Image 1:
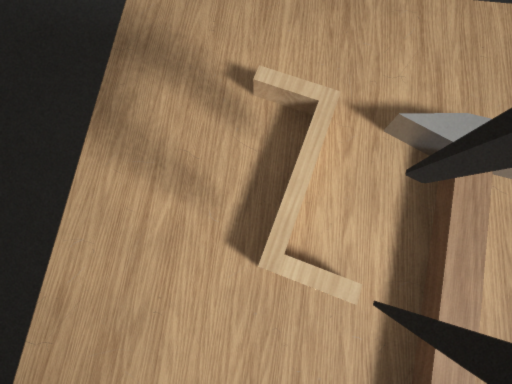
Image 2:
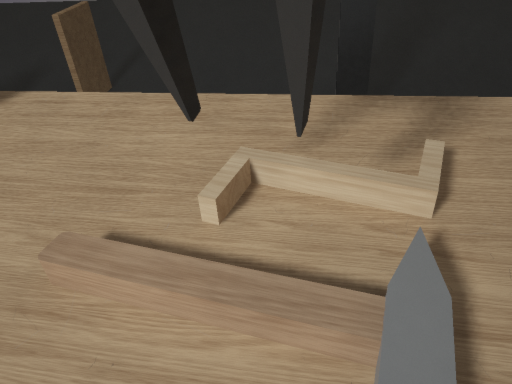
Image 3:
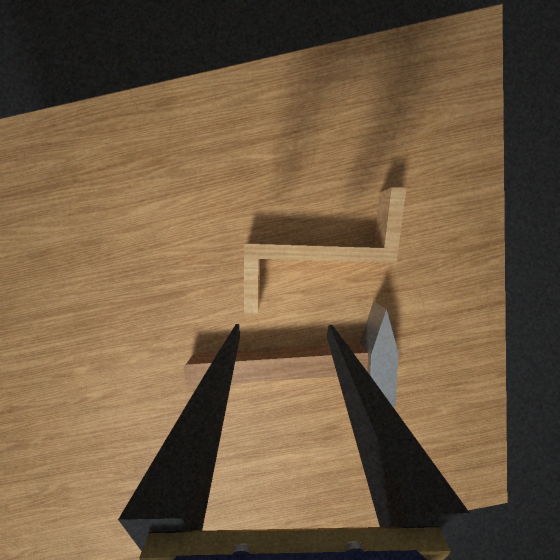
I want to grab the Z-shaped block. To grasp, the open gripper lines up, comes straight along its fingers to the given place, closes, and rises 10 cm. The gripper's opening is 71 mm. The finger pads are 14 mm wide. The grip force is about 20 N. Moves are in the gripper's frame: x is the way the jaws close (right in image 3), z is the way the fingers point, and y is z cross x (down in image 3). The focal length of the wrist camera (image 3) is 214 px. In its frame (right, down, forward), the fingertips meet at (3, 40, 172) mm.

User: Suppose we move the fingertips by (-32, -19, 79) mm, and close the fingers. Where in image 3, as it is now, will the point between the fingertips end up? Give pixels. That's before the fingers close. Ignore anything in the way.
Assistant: (252, 269)

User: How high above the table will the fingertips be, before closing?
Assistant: 14 mm

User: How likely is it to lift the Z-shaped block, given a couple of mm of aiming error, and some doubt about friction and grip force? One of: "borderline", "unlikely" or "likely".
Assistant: likely

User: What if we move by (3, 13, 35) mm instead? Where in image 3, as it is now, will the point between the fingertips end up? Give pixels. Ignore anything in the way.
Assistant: (284, 317)

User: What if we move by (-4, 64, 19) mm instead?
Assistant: (277, 368)

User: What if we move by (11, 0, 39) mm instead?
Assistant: (293, 304)

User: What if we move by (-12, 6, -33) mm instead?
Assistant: (267, 367)

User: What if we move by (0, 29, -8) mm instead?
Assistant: (283, 363)

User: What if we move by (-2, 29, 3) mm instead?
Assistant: (280, 354)

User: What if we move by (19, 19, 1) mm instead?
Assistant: (305, 346)

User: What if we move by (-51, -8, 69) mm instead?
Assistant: (234, 282)
